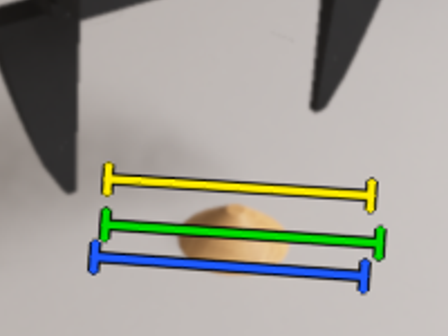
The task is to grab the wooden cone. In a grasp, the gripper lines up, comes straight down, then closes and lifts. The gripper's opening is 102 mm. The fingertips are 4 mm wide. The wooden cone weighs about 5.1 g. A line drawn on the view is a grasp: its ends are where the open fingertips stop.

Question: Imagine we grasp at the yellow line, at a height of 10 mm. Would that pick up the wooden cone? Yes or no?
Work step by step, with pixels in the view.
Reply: Open fingertips: (107, 179) and (371, 195)
Way in: clear.
Between the pads: nothing. They close 8 mm short of it.
Answer: No
